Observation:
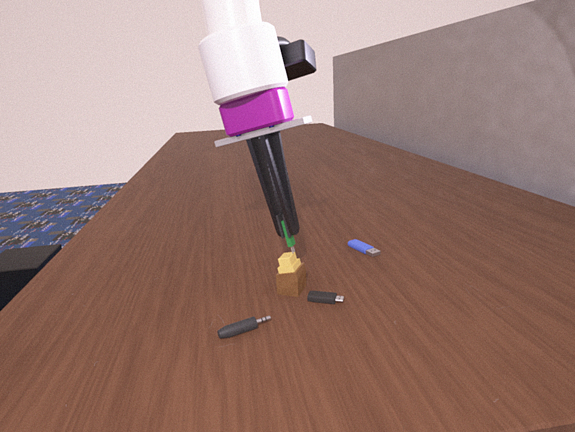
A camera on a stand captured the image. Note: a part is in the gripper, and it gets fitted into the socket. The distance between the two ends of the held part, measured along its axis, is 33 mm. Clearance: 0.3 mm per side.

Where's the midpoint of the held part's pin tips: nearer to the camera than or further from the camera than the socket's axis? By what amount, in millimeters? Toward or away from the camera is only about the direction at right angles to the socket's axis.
Can't tell exactly from this view: probably between 5.0 mm nearer and 9.0 mm further. A closer look or another angle would help.
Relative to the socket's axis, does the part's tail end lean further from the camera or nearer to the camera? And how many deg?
Can't tell exactly from this view: somewhere between 29° nearer and 18° further. I'd look again from closer, or from another side.
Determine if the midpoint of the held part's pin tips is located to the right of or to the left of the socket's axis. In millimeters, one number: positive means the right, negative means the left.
7.4
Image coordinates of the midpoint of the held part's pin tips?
(293, 252)
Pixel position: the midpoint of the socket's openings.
(286, 255)
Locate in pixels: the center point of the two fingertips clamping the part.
(289, 234)
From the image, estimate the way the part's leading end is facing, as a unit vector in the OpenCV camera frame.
[0.26, 0.94, 0.22]
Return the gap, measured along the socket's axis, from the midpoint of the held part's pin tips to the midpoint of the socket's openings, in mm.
0.2 mm
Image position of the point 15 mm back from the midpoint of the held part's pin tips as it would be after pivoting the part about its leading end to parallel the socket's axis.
(289, 237)
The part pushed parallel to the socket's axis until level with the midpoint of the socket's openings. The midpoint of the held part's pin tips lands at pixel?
(293, 252)
